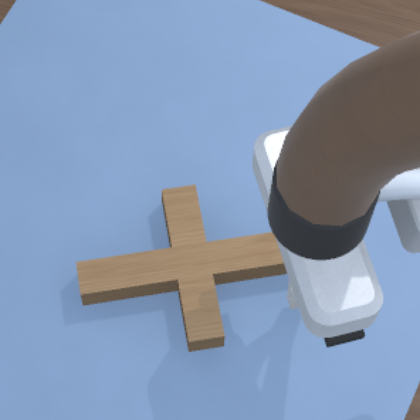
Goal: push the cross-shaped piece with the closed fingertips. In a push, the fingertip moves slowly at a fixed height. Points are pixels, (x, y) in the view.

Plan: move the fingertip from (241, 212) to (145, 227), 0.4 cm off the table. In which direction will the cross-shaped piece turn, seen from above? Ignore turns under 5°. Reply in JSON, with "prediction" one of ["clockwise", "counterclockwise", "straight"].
{"prediction": "counterclockwise"}
